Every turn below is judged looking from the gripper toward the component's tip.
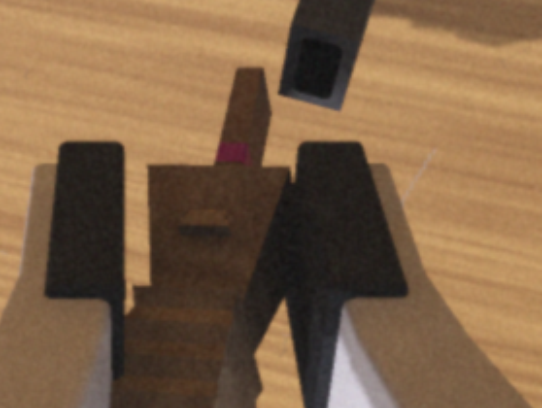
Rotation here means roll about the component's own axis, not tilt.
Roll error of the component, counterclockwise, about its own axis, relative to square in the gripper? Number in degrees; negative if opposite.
13.0

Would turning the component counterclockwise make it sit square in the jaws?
no
